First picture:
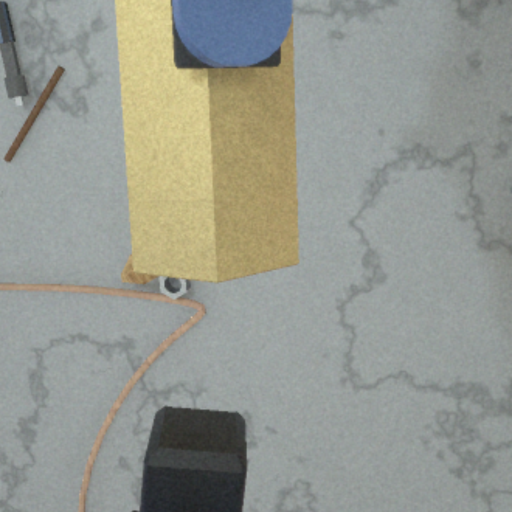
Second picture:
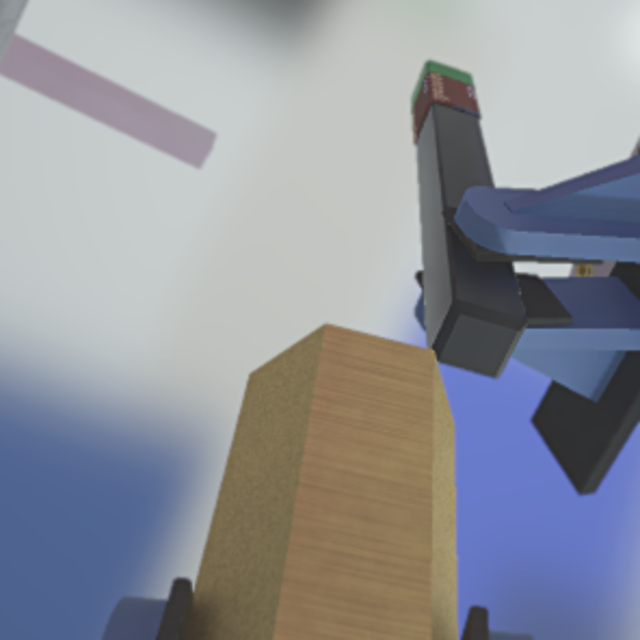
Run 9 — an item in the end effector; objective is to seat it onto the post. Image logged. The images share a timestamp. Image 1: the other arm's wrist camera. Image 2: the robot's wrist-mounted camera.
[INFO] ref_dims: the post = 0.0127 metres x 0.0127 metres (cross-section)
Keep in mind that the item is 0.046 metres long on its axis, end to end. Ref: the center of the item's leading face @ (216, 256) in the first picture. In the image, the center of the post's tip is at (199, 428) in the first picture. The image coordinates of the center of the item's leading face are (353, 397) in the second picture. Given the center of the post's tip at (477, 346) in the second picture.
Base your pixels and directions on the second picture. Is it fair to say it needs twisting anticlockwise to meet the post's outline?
No

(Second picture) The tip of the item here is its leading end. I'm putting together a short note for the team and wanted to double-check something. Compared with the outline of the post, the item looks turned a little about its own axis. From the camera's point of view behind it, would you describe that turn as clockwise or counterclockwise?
Counterclockwise

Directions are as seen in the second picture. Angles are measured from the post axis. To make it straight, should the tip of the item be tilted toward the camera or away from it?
The tip should be tilted 7.5° away from the camera.

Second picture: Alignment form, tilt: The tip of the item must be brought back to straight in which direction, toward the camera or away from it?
The tip must be brought back 7.5° away from the camera.

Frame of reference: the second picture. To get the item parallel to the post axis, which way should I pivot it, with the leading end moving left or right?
left

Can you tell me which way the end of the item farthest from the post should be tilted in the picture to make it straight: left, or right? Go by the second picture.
Right

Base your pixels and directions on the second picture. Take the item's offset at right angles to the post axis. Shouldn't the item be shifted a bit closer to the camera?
No
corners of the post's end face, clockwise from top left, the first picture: (163, 404), (238, 410), (240, 456), (153, 449)
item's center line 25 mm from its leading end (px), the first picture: (209, 99)
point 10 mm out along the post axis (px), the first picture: (206, 356)
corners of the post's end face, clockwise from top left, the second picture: (458, 311), (521, 329), (496, 380), (434, 363)
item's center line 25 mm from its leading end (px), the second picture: (332, 587)
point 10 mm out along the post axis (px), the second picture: (484, 391)
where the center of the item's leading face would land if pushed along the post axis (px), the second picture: (359, 312)
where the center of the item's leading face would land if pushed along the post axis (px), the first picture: (206, 362)

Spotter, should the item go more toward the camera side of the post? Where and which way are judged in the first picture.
Yes

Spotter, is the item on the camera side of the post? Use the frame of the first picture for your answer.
No
